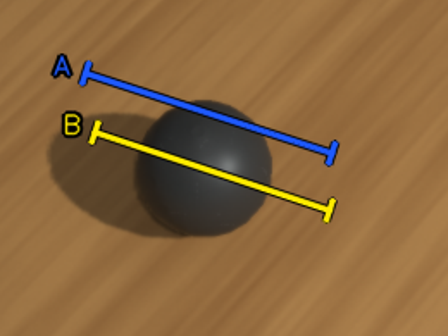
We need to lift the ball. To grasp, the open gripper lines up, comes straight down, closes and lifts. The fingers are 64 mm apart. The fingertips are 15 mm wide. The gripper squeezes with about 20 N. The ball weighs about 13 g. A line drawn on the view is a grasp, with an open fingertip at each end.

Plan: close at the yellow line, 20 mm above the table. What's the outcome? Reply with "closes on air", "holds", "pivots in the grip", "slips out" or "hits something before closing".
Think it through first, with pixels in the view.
Open fingertips: (94, 132) and (329, 210)
Way in: clear.
The fingers overlap it by 14 mm from their tips.
Width at the pads: 32 mm
Once gripped, the pads press on it about 10° from head-on.
Weight: about 13 g
Center of mass: (204, 169), 2 mm horizontally from the middle of where it's gripped
The pads can hold that.
Answer: holds
